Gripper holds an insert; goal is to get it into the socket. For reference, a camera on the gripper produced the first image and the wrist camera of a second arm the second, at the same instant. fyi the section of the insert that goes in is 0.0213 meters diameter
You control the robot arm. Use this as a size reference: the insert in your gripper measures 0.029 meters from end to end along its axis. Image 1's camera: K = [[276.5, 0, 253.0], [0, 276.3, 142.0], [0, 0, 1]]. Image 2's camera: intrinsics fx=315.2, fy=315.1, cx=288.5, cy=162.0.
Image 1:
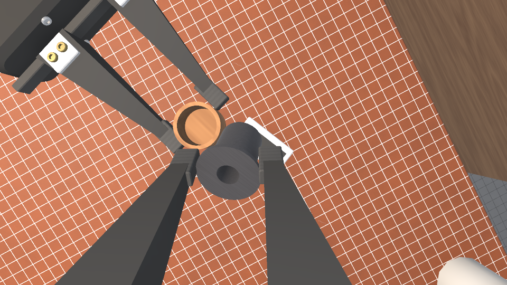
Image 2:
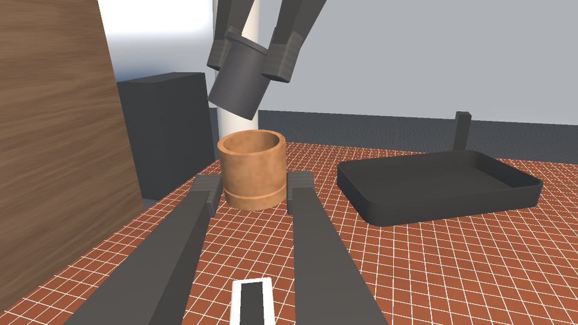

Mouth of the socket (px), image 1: x=196, y=125
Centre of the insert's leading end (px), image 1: x=241, y=140
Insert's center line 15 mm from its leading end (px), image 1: x=234, y=156
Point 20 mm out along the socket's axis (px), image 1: x=186, y=123
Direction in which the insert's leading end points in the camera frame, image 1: [0.17, -0.53, 0.83]
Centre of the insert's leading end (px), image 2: x=230, y=109
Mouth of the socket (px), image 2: x=251, y=141
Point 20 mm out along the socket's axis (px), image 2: x=246, y=89
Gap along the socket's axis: 6 mm
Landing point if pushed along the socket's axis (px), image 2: x=231, y=122
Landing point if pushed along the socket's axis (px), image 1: x=242, y=140

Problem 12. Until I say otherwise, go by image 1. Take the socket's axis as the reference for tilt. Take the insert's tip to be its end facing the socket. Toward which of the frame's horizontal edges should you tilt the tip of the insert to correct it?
Toward the bottom edge

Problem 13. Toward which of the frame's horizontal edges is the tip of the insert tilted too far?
Toward the top edge

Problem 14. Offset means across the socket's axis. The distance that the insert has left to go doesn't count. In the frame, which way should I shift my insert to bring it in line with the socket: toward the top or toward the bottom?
top

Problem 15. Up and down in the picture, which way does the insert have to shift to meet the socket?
Up

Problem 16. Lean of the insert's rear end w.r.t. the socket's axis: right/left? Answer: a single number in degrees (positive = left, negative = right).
8

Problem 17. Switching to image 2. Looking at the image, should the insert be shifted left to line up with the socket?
No

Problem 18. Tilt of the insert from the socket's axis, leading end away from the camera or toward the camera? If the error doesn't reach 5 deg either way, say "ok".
Toward
